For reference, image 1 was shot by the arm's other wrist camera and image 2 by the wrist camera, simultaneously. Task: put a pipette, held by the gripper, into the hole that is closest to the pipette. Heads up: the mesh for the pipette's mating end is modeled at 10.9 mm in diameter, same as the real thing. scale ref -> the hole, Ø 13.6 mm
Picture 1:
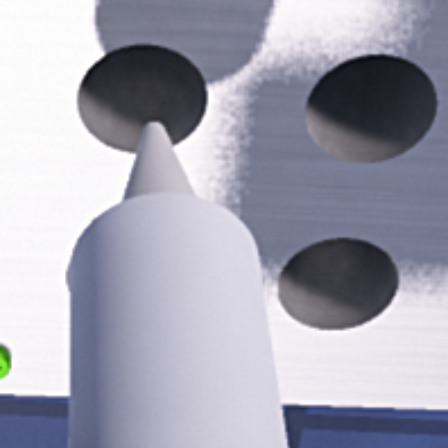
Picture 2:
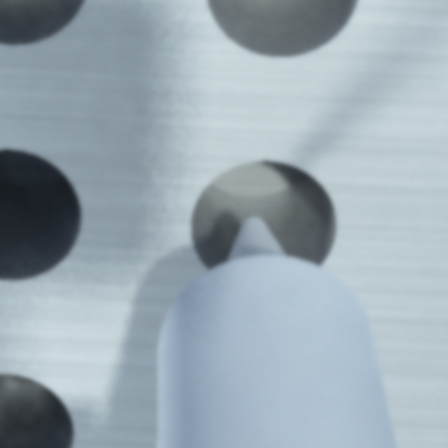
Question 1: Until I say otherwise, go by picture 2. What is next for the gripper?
Shift the pipette 2 mm away from the camera. Then push it straight in.
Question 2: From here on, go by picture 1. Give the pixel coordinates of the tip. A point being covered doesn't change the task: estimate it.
(153, 130)
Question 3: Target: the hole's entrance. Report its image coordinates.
(142, 100)
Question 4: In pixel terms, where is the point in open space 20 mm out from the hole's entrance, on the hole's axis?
(149, 220)
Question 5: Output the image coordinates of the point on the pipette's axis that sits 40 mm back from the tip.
(174, 413)
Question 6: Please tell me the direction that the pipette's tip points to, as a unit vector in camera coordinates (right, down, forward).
[0.00, -0.56, 0.83]
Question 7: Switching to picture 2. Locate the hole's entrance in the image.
(263, 227)
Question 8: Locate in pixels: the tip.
(253, 227)
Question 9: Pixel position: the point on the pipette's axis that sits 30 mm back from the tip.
(271, 406)
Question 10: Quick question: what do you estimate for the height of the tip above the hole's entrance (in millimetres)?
3 mm
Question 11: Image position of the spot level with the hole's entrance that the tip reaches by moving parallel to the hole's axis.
(252, 212)
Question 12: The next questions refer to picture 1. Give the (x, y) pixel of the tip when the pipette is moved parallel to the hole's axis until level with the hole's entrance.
(152, 113)
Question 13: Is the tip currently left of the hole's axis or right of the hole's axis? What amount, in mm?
right, 1 mm
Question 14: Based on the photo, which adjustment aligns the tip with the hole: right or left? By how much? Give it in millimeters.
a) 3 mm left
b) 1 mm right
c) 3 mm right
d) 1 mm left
d
